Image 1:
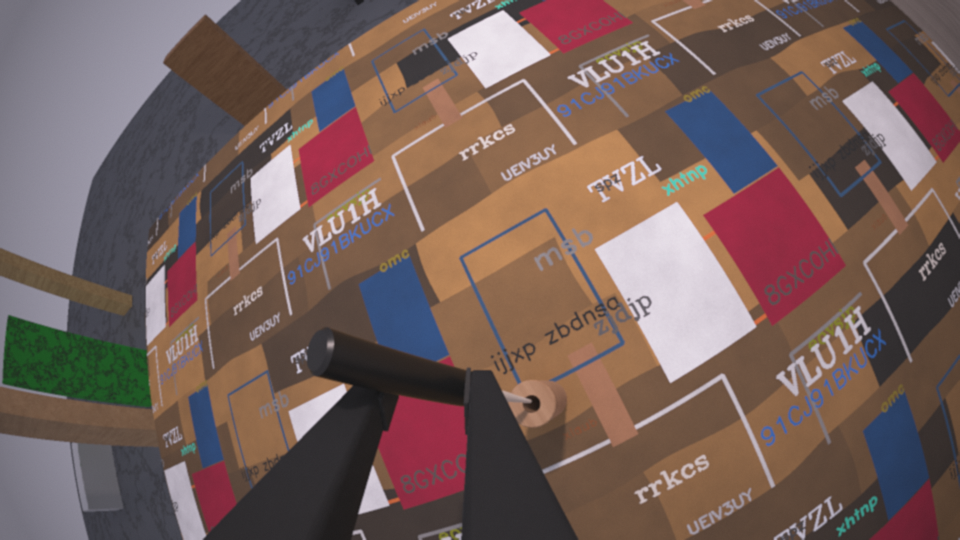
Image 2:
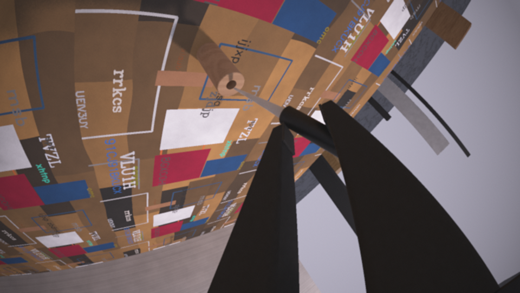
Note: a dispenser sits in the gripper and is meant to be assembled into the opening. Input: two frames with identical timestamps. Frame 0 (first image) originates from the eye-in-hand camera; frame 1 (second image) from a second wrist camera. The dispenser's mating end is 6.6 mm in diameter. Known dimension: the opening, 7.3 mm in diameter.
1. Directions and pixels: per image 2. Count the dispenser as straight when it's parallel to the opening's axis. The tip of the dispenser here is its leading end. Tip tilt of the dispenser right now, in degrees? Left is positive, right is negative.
+21.2°
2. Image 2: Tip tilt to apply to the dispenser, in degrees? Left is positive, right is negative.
-21.2°
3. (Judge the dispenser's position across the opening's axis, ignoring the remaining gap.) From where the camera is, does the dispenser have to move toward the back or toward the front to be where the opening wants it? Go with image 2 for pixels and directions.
front
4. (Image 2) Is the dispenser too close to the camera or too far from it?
Too far
